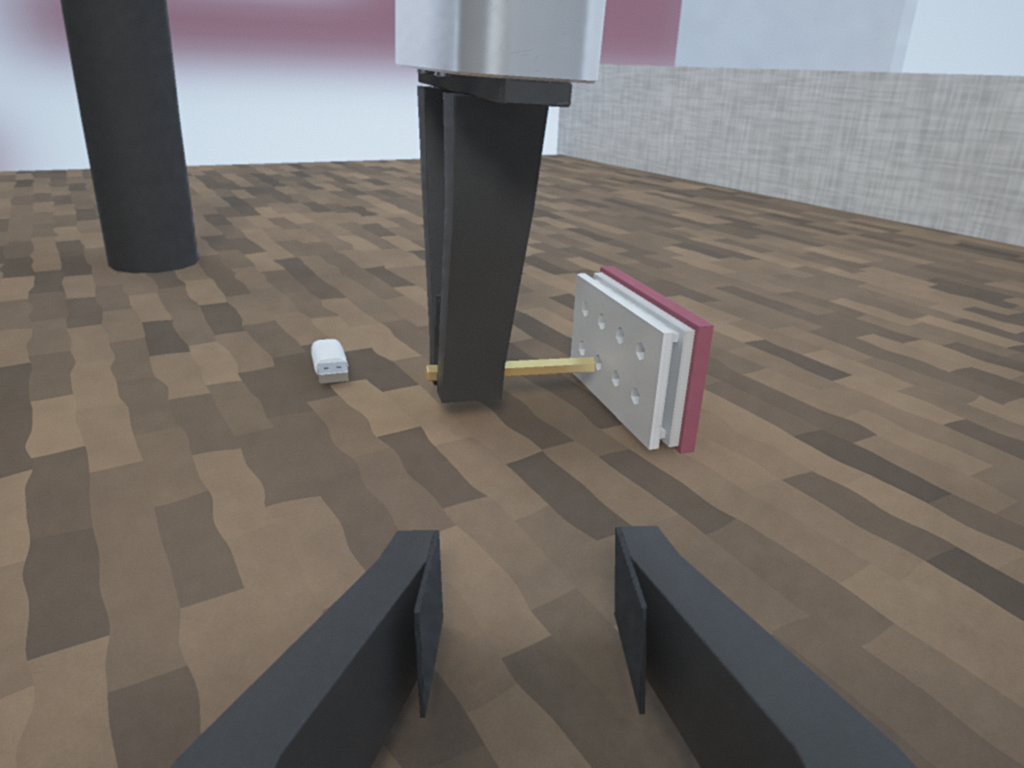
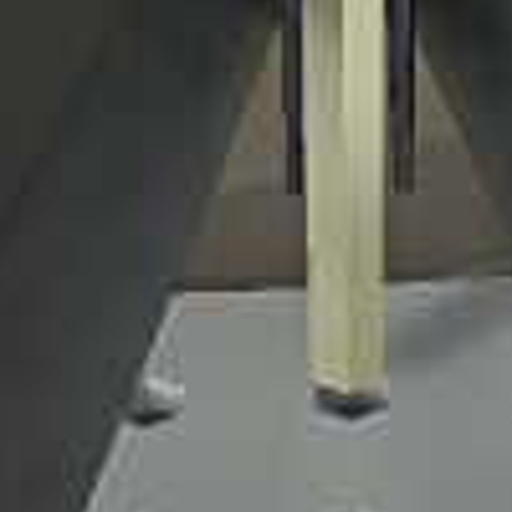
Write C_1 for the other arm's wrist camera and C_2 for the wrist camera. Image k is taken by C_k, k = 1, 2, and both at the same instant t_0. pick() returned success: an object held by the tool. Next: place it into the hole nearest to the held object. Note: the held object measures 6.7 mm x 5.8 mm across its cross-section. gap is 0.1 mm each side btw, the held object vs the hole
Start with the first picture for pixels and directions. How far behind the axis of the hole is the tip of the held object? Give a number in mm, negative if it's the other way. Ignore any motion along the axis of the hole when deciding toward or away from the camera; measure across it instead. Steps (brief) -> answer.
The first picture: leading end at [593, 364], hole at [598, 362]
The second picture: leading end at [346, 370], hole at [351, 394]
Let g be the gap along the axis, d the offset away from the first picture's camera, and s the offset downward in the first picture
s ≈ 0.7 mm
In the first picture it looks 2.0 mm out along the axis: 0.91 g + 0.41 d = 2.0
In the second picture it looks -0.2 mm across the axis (right is positive): 0.92 d - 0.4 s = -0.2
Solving: g = 2.2 mm, d = 0.1 mm
Final answer: 0.1
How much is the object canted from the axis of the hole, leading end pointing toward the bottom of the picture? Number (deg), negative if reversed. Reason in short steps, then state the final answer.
Leading end at [593, 364]
50 mm back along its center line: [475, 370]
If it were straight, that would be at [476, 375]
The difference has a component of 4.6 px toward the top of the picture
At about 2.55 px/mm, that's 4.6 / 2.55 = 1.8 mm
Its back end leans asin(1.8 / 50) = 2° that way, so its leading end points toward the bottom of the picture
Final answer: 2
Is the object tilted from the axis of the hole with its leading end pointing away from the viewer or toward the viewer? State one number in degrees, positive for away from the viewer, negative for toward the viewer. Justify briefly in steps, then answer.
Leading end at [593, 364]
50 mm back along its center line: [475, 370]
If it were straight, that would be at [476, 375]
The difference has a component of 0.6 px away from the viewer
At about 0.63 px/mm, that's 0.6 / 0.63 = 1.0 mm
Its back end leans asin(1.0 / 50) = 1° that way, so its leading end points toward the viewer
Final answer: -1
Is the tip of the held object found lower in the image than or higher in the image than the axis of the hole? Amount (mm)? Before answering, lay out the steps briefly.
Leading end at [593, 364], hole at [598, 362]
Gap along the axis ≈ 2.1 mm
Pushed straight in, it lands at [598, 364]
Its miss has a component of 1.6 px toward the bottom of the picture
Scale that way ≈ 2.42 px/mm
Offset = 1.6 / 2.42 = 0.7 mm
Final answer: lower, 0.7 mm
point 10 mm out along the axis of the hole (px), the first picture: [575, 364]
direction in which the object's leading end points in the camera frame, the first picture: [0.96, -0.06, 0.28]
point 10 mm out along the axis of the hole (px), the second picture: [346, 303]
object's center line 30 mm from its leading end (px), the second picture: [343, 83]
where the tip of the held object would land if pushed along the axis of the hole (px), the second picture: [347, 389]
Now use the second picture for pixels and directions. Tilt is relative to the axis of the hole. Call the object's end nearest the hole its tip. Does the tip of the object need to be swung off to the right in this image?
Yes.
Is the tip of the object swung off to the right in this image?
No.
